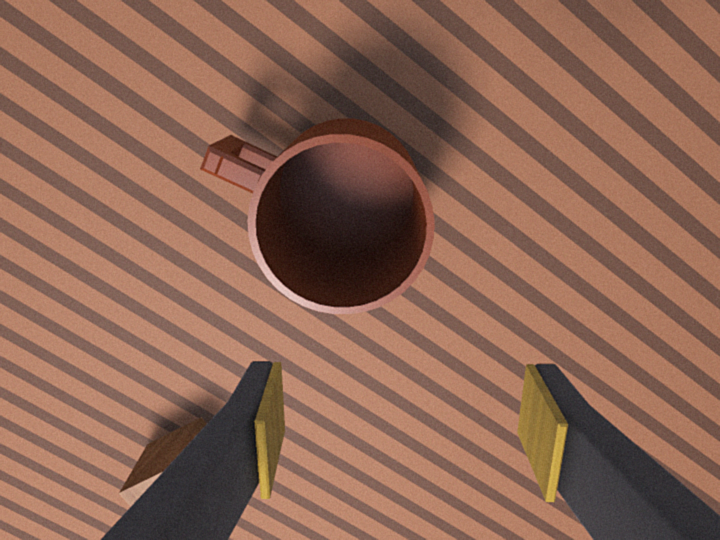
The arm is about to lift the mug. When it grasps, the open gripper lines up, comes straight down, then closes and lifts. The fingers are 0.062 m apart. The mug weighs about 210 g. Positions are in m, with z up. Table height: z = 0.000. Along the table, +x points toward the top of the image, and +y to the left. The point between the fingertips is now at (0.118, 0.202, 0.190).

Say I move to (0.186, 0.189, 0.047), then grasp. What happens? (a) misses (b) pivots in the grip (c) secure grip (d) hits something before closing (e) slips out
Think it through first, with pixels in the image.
Open fingertips: (348, 96) and (481, 97)
Their height above the table: 0.047 m
Way in: clear.
Between the pads: nothing. They close 0.003 m to the side of it.
Answer: a

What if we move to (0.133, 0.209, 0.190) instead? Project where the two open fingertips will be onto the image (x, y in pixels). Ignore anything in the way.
(252, 346) and (498, 348)

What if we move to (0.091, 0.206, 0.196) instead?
(270, 496) and (501, 498)
